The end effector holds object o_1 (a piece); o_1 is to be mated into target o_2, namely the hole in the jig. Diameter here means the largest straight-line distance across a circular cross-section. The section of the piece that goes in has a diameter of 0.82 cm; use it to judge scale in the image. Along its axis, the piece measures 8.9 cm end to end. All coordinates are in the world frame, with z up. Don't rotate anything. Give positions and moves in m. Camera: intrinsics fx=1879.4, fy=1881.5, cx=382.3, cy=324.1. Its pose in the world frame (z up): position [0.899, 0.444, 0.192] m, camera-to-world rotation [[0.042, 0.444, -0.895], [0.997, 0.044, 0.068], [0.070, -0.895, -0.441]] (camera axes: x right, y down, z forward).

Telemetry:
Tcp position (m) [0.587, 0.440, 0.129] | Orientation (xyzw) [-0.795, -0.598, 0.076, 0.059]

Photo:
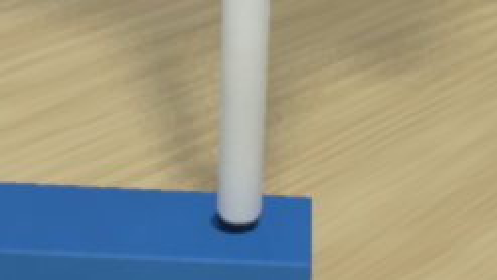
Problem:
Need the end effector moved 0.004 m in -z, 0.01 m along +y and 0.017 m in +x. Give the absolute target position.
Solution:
[0.604, 0.450, 0.125]
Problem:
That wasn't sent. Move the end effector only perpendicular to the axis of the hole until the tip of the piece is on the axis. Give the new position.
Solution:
[0.587, 0.439, 0.129]
